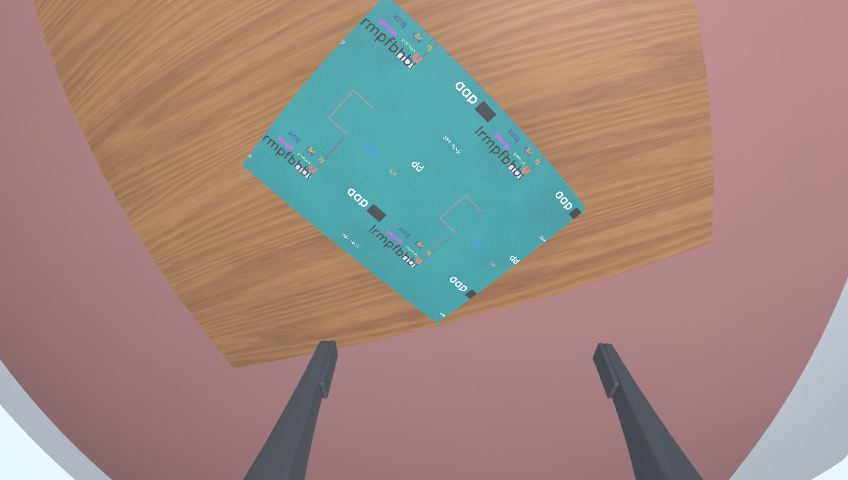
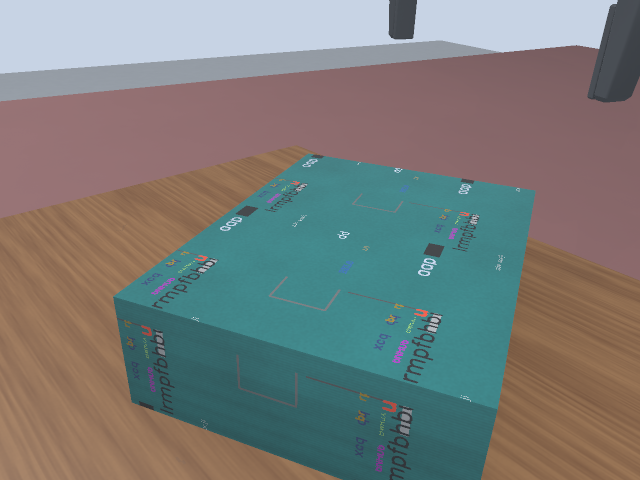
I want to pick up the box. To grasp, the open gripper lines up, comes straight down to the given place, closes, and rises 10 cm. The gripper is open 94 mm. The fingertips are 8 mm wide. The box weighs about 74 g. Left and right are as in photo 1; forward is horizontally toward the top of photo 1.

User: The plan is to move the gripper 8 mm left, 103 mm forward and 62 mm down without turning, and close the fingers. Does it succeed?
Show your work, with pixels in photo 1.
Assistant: Open fingertips: [328, 29] and [568, 37]
Their height above the table: 12 mm
Way in: clear.
The fingers overlap it by 20 mm from their tips.
They meet a corner or a slope.
That's too steep for friction to hold.
Answer: No

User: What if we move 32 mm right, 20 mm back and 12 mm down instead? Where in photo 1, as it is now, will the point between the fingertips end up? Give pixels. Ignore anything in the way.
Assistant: [540, 363]

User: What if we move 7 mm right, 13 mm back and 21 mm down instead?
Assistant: [481, 338]
